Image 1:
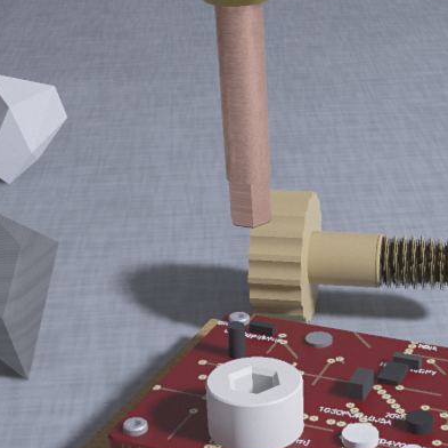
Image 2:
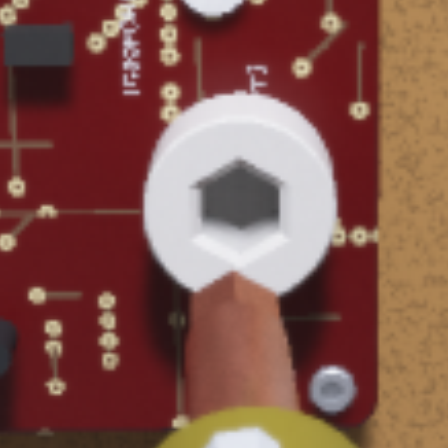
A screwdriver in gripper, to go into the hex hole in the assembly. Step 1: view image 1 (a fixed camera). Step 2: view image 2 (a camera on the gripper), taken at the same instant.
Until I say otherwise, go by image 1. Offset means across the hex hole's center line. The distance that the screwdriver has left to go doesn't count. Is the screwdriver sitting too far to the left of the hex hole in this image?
No

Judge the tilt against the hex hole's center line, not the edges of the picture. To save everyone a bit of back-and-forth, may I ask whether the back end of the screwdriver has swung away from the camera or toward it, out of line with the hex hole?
Toward

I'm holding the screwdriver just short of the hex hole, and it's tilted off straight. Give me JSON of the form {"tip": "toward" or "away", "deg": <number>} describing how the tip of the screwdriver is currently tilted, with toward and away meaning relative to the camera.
{"tip": "away", "deg": 2}

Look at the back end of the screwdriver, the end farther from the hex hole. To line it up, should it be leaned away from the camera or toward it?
Away
